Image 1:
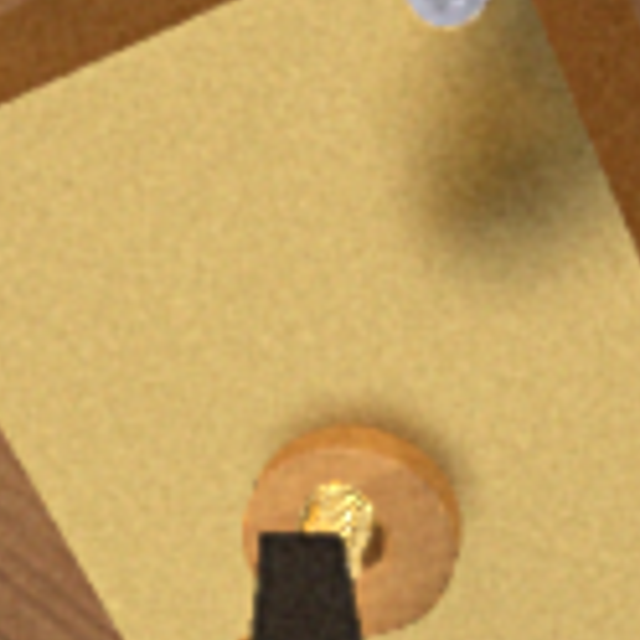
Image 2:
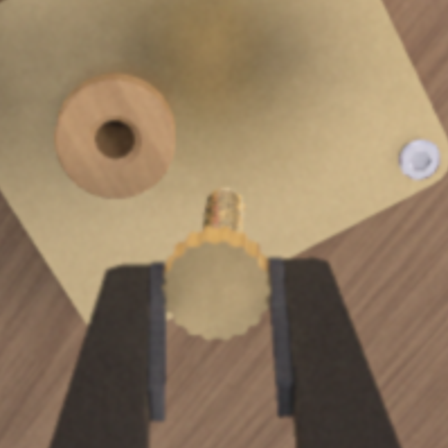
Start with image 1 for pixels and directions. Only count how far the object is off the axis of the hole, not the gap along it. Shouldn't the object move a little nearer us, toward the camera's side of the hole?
No

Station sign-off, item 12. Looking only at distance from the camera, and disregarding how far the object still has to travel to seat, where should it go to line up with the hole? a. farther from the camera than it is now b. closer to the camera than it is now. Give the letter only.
a
